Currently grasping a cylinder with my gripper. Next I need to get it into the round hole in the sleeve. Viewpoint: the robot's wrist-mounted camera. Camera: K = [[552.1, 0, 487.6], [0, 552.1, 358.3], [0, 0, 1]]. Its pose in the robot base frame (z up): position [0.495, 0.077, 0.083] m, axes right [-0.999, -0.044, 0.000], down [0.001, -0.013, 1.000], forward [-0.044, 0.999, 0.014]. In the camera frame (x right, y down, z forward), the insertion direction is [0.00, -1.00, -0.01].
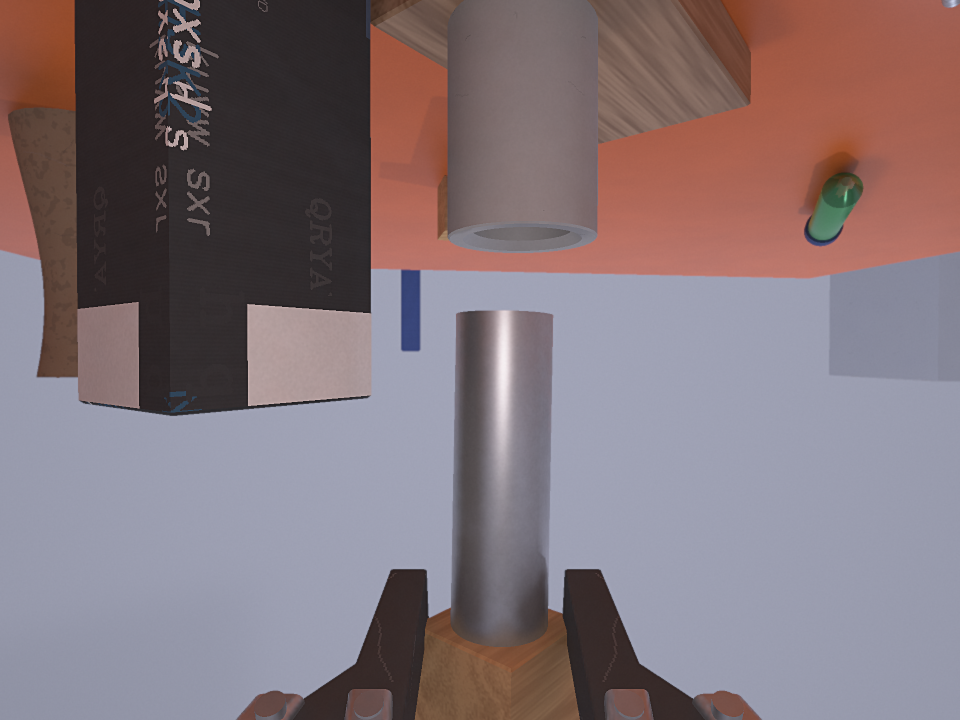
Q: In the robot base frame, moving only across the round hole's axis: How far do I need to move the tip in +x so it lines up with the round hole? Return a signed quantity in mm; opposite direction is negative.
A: -3.6

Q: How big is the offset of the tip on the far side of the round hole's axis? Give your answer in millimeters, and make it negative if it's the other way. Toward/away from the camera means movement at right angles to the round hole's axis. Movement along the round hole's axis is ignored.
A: 1.4

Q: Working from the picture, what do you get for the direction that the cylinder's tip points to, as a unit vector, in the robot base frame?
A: [-0.02, 0.02, -1.00]

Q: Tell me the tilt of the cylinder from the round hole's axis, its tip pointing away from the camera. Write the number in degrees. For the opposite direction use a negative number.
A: 1

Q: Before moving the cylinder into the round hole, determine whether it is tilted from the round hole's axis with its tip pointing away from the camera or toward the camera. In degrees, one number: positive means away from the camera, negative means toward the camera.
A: 1

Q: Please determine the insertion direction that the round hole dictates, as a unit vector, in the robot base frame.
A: [0.00, 0.00, -1.00]

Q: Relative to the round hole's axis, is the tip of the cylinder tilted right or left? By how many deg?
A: 1° right

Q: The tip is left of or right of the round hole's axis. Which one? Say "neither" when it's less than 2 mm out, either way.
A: left

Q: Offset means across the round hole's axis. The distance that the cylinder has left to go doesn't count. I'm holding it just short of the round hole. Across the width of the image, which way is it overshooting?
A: To the left.

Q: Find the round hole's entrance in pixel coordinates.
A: (522, 240)

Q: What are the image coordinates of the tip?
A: (504, 314)

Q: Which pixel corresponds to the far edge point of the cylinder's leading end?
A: (505, 318)

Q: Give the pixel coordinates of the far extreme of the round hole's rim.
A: (521, 249)

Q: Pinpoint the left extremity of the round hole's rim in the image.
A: (472, 240)

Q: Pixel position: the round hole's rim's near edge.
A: (522, 229)

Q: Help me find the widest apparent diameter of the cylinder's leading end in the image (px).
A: 97

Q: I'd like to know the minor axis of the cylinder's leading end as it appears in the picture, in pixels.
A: 8

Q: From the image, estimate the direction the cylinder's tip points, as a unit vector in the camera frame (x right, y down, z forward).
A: [0.02, -1.00, 0.01]

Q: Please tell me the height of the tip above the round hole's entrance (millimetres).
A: 15.8

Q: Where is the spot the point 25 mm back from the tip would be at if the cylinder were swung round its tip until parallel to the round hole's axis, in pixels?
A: (504, 430)

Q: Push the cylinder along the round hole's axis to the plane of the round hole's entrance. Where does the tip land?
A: (504, 241)

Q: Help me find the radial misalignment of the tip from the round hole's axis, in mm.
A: 4.0
